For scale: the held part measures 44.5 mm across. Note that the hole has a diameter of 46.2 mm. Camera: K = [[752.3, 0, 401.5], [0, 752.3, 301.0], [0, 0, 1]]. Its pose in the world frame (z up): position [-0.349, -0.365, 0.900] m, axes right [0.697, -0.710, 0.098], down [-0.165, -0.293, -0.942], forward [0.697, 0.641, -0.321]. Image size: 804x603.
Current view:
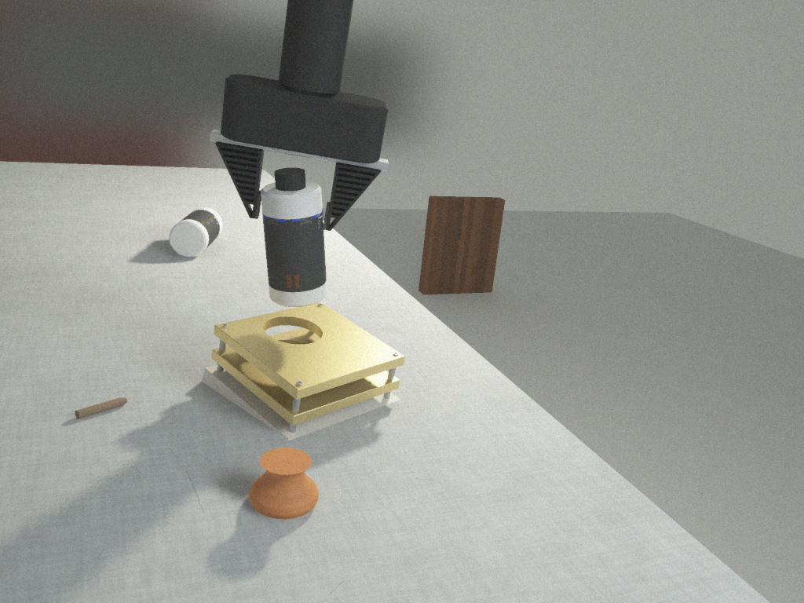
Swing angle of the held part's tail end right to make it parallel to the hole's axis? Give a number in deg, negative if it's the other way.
11
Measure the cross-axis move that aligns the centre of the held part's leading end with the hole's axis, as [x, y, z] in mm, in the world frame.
[-7.5, -8.0, -1.0]
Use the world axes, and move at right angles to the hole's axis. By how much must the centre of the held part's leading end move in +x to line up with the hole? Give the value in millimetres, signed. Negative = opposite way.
-7.5
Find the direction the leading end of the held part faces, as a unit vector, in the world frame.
[0.14, -0.02, -0.99]
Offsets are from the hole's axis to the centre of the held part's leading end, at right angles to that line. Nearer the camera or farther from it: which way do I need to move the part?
Nearer the camera.
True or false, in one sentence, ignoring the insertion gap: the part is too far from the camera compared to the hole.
True, it is too far from the camera.
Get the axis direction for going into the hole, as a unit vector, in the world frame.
[0.00, 0.12, -0.99]
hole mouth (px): (293, 330)
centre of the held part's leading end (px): (298, 296)
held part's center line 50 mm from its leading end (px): (294, 235)
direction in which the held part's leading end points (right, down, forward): [0.01, 0.92, 0.40]
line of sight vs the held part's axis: 67 deg
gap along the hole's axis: 24.0 mm
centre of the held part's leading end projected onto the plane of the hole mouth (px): (294, 323)
